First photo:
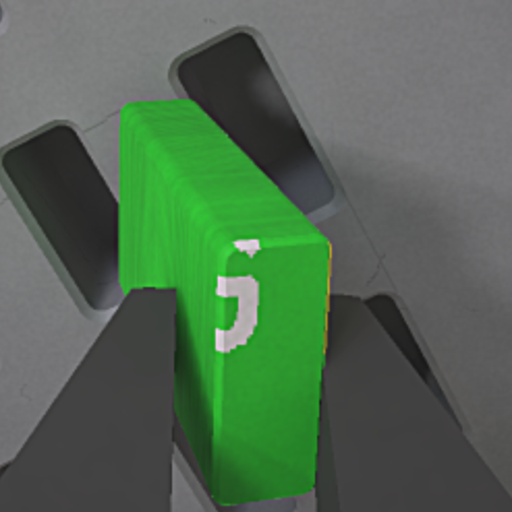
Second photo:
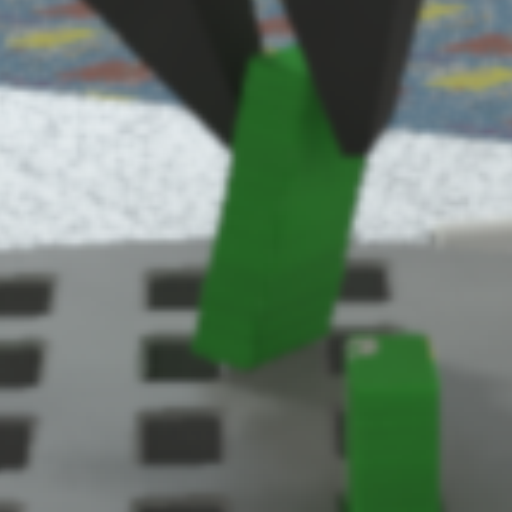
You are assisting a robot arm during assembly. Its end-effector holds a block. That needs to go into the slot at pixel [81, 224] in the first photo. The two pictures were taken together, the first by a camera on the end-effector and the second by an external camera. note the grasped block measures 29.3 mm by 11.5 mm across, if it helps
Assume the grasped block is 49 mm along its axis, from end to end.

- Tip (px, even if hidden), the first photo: (157, 195)
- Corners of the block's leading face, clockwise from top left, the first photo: (123, 105), (193, 101), (189, 279), (122, 285)
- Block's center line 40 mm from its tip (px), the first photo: (244, 333)
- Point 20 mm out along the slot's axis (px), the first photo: (71, 291)
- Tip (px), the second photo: (260, 344)
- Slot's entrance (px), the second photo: (182, 356)
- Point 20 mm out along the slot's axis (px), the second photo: (180, 236)
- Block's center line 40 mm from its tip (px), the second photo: (311, 106)
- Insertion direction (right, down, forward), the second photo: [0.07, 0.92, 0.39]
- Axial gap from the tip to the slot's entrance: 0.17 cm
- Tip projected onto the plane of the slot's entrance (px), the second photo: (260, 354)
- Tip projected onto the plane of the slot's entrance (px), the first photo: (157, 190)
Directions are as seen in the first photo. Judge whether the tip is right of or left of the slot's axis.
Right
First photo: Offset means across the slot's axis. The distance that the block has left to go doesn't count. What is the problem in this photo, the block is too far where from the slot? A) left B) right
B
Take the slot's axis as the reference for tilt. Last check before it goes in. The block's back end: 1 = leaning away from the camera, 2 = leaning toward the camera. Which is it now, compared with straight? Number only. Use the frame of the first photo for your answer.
2
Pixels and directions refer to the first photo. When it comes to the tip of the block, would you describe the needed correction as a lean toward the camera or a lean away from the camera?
Toward
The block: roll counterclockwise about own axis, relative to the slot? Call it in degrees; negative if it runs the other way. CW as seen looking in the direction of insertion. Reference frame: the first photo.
-29.2
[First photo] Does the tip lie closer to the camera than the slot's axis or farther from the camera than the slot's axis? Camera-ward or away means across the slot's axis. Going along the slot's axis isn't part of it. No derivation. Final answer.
Closer
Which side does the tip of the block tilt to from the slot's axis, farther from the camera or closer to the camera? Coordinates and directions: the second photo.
Farther
